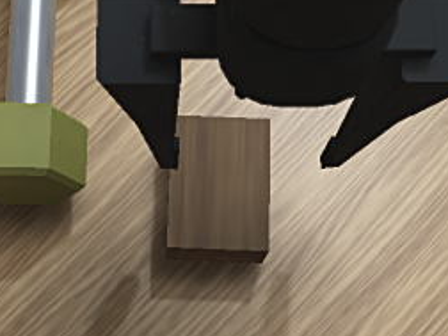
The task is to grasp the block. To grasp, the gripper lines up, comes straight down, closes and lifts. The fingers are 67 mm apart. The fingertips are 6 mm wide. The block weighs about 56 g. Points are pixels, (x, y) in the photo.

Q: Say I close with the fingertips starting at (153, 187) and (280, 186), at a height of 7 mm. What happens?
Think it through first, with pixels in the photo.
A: Way in: clear.
The fingers overlap it by 19 mm from their tips.
Width at the pads: 50 mm
Once gripped, the pads press on it head-on.
Weight: about 56 g
Center of mass: (217, 189), 3 mm horizontally from the middle of where it's gripped
The pads can hold that.
Answer: It's held firmly, and lifts cleanly.
